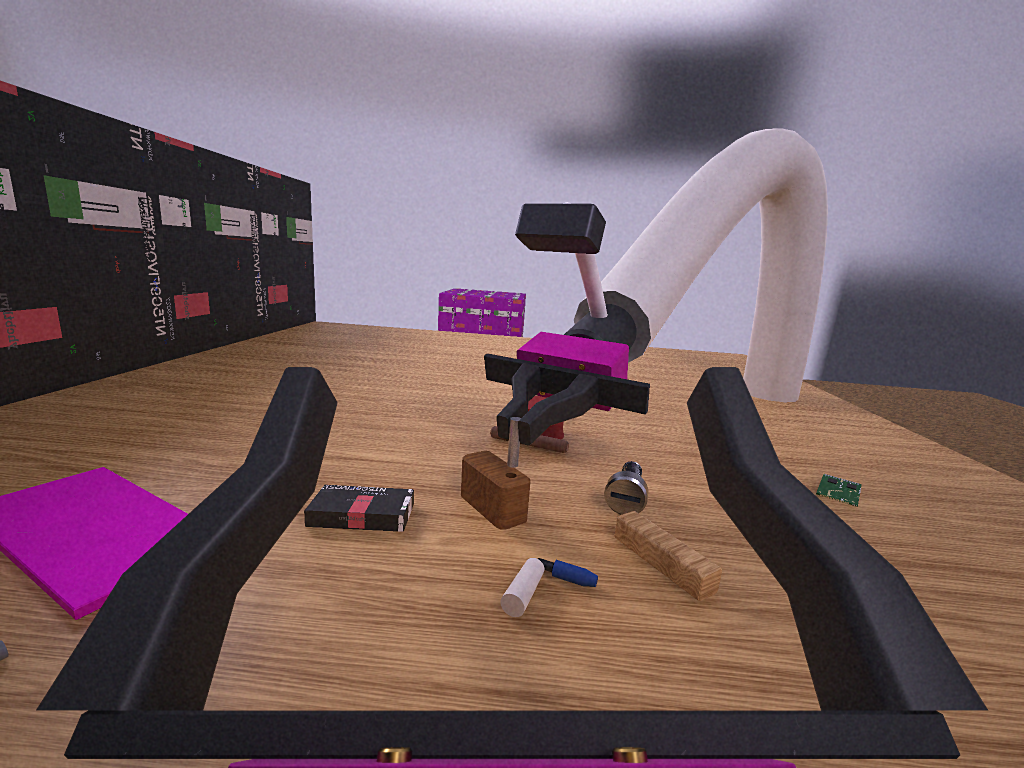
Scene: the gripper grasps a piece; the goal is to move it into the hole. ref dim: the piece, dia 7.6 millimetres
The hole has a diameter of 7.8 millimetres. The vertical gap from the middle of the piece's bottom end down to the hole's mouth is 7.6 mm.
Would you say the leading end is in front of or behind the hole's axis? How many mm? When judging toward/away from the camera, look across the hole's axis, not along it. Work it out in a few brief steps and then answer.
Leading end at (512, 465), hole at (511, 475)
Gap along the axis ≈ 7.6 mm
Pushed straight in, it lands at (511, 475)
Its miss has a component of 0.0 px away from the viewer
Scale that way ≈ 0.67 px/mm
Offset = 0.0 / 0.67 = 0.0 mm
Answer: 0.0 mm
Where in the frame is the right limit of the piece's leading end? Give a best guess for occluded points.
(518, 465)
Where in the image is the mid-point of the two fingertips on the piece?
(513, 430)
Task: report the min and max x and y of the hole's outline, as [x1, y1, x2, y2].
[505, 472, 516, 478]
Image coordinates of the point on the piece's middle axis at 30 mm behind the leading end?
(515, 423)
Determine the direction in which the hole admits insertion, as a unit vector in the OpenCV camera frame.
[-0.07, 0.96, 0.26]
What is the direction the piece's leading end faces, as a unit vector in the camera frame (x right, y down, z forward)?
[-0.07, 0.96, 0.26]
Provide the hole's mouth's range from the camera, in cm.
32.1 cm
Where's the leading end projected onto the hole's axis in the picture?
(511, 465)
